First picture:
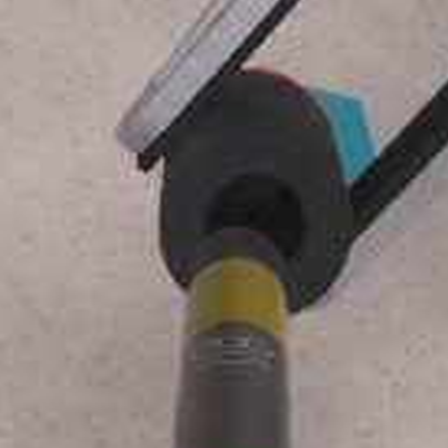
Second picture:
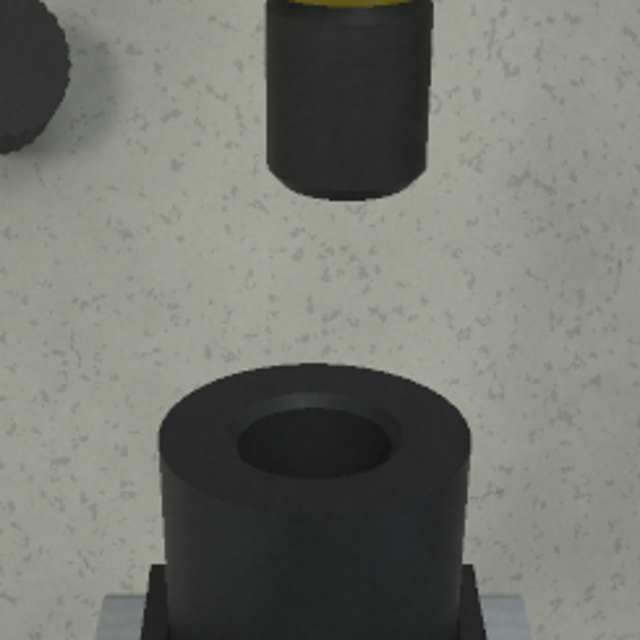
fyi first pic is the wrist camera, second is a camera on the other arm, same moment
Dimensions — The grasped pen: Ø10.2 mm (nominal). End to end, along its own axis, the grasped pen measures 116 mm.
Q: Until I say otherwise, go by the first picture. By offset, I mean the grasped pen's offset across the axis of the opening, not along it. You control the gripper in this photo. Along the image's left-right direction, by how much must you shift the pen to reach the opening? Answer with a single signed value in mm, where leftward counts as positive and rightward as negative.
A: -2.3 mm
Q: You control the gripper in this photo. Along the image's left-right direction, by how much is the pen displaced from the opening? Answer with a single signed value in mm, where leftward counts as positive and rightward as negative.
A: +2.3 mm
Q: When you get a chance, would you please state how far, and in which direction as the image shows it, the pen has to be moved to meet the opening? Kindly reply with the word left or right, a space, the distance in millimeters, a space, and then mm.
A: right 2.3 mm
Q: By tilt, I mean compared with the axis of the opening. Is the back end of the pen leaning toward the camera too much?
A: No
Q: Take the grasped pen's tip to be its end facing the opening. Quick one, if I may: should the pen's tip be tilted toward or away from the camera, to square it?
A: Away
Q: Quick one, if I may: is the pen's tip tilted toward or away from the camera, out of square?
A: Toward
